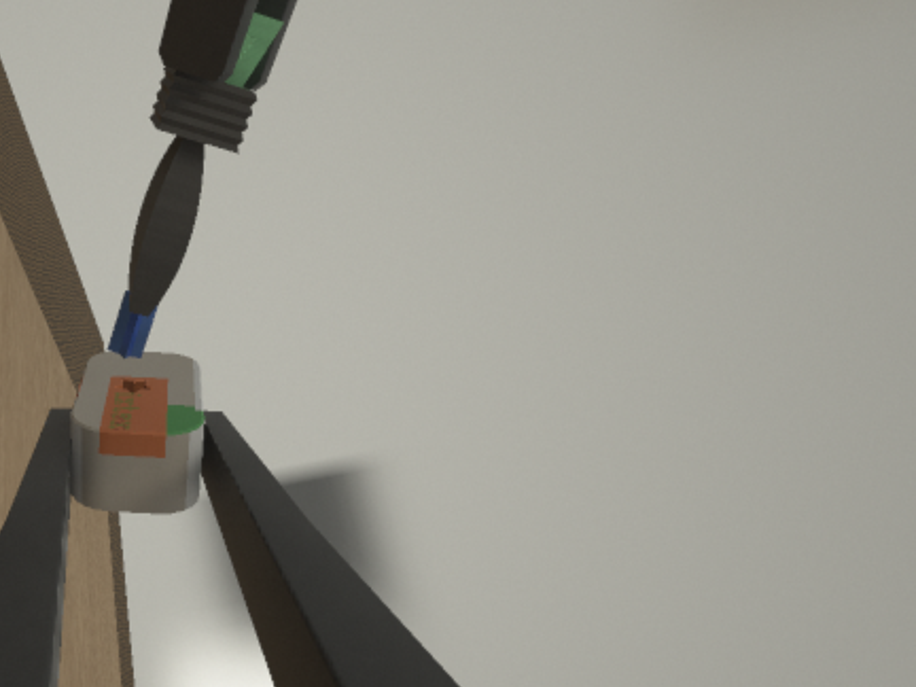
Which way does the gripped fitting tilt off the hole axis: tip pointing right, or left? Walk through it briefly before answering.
Tip at (123, 352)
30 mm back along its center line: (170, 202)
If it were straight, that would be at (127, 194)
The difference has a component of 43.5 px right
At about 5.58 px/mm, that's 43.5 / 5.58 = 7.8 mm
Its back end leans asin(7.8 / 30) = 15° that way, so its tip points left
So: left
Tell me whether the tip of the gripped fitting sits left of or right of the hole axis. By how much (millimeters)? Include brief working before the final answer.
Tip at (123, 352), hole at (133, 385)
Gap along the axis ≈ 7.1 mm
Pushed straight in, it lands at (123, 386)
Its miss has a component of 10.6 px left
Scale that way ≈ 5.08 px/mm
Offset = 10.6 / 5.08 = 2.1 mm
So: 2.1 mm left
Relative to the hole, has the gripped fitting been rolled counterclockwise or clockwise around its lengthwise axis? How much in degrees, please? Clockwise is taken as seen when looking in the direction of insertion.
Unclear from this view: somewhere between 9° clockwise and 20° counterclockwise. I'd look again from closer, or from another side.
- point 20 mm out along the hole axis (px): (136, 287)
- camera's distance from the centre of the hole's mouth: 15.8 cm
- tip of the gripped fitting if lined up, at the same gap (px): (134, 351)
